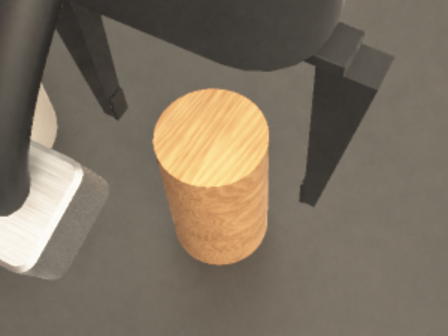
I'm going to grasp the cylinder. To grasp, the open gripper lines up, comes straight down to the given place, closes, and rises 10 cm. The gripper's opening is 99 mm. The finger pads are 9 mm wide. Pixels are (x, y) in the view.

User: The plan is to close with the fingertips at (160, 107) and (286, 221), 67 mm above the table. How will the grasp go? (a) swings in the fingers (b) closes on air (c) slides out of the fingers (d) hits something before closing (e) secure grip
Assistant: e
